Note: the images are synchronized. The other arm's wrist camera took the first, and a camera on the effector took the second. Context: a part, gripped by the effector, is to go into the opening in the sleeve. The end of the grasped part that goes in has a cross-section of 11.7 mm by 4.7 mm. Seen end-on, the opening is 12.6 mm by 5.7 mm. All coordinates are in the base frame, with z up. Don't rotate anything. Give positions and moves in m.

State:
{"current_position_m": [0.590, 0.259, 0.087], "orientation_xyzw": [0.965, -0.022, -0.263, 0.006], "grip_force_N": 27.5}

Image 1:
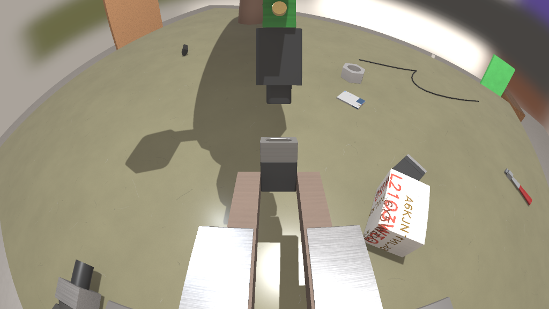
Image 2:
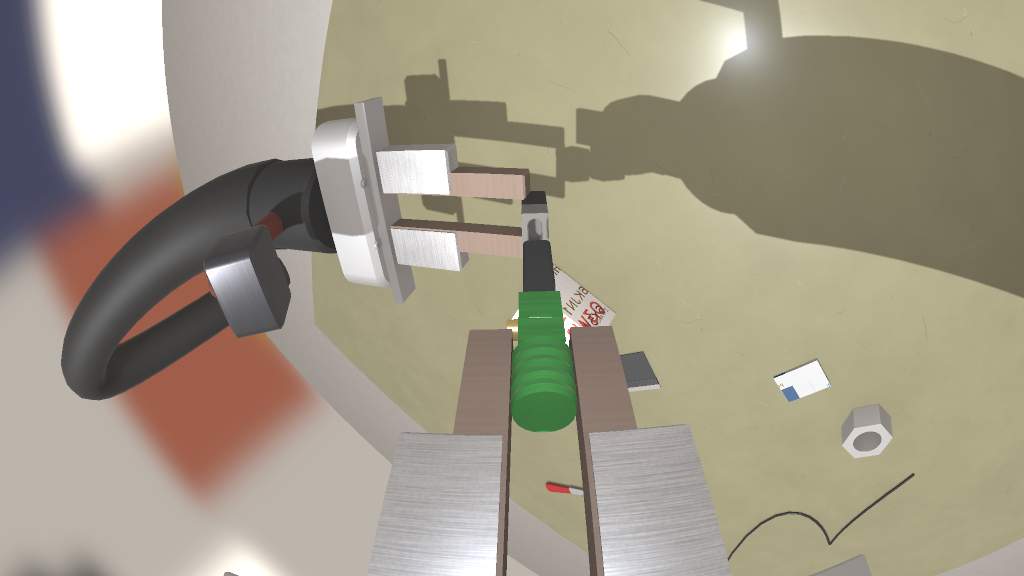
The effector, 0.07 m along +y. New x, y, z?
[0.590, 0.329, 0.087]
